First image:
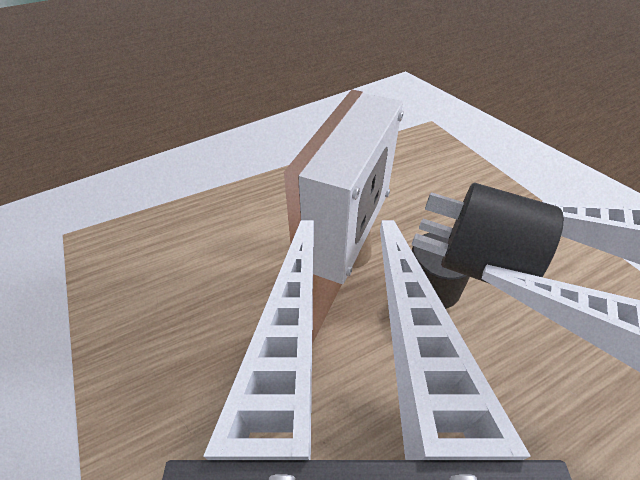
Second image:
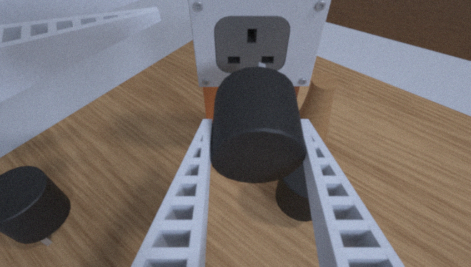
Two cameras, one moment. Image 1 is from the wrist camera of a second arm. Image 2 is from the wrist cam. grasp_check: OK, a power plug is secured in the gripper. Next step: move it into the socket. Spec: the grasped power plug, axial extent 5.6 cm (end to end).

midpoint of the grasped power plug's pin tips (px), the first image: (422, 214)
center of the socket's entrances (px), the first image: (371, 196)
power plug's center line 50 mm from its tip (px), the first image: (527, 247)
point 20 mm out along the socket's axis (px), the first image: (409, 206)
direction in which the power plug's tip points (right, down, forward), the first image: [-0.91, -0.33, 0.26]
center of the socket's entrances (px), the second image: (251, 47)
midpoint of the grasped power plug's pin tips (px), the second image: (253, 78)
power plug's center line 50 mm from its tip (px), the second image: (256, 150)
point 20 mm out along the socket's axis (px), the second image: (253, 66)
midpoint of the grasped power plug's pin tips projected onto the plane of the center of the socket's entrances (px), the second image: (251, 50)
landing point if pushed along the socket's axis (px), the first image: (371, 199)
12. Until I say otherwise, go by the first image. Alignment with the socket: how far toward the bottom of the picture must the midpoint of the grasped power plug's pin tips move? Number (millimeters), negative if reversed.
-2.0
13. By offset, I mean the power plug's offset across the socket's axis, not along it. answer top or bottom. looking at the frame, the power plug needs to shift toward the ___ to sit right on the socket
top
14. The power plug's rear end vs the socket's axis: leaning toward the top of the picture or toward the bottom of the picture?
down
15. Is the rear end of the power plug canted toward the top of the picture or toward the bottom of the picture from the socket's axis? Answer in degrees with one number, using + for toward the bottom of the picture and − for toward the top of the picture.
+2
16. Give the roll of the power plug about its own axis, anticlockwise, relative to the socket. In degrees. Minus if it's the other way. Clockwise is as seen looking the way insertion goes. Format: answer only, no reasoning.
-21
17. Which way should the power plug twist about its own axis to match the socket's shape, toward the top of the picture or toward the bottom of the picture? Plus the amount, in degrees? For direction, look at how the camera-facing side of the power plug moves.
down, 21°
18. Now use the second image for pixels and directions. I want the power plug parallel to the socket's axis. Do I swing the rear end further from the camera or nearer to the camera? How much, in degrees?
nearer, 2°
